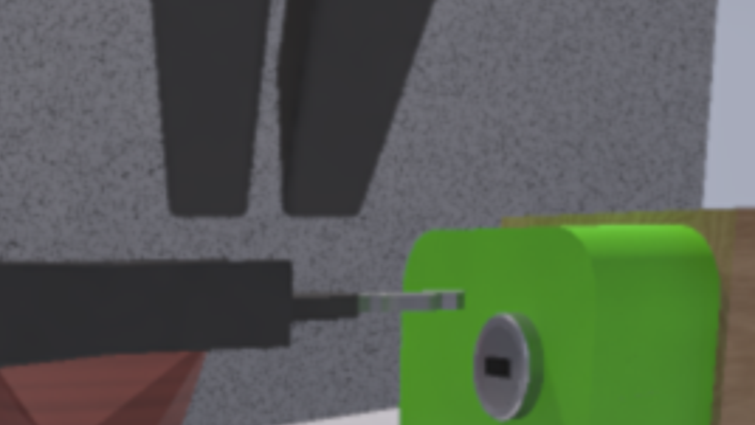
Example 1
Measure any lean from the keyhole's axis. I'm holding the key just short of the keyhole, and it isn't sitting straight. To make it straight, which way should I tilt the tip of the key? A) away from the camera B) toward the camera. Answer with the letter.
A
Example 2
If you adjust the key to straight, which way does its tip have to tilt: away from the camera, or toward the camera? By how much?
Away from the camera, 3 degrees
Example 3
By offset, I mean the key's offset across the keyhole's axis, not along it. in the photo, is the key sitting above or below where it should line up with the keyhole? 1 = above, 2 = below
1
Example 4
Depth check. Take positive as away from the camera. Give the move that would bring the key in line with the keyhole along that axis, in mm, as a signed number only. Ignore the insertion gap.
-4.7
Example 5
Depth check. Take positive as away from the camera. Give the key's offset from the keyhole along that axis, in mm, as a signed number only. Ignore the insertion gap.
+4.7
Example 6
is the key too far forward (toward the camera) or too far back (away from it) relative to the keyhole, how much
too far back, 4.7 mm
